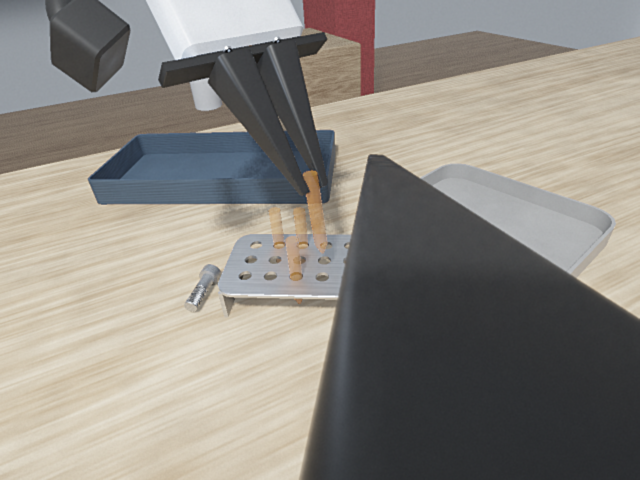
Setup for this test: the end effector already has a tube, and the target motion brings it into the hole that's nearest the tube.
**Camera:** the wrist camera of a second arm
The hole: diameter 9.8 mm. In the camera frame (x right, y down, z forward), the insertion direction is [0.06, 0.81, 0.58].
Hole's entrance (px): (322, 276)
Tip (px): (322, 252)
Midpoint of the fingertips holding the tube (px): (314, 190)
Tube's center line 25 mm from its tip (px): (317, 220)
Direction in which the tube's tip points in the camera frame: [0.13, 0.84, 0.53]
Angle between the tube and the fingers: 34.9 deg
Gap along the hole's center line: 20.3 mm
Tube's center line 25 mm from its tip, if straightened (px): (320, 221)
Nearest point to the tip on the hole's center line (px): (320, 253)
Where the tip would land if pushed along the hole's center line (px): (324, 275)

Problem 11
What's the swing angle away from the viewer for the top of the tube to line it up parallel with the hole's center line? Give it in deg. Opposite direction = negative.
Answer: -3.5

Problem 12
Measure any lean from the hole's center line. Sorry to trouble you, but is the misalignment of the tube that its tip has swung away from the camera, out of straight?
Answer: No

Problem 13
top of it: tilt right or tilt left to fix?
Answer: right

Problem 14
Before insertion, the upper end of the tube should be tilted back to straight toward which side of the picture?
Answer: Right

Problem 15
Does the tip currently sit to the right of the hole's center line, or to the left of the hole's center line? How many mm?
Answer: 1.3 mm right

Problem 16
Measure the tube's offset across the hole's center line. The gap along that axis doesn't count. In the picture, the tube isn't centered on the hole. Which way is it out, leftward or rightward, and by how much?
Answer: Rightward, 1.3 mm
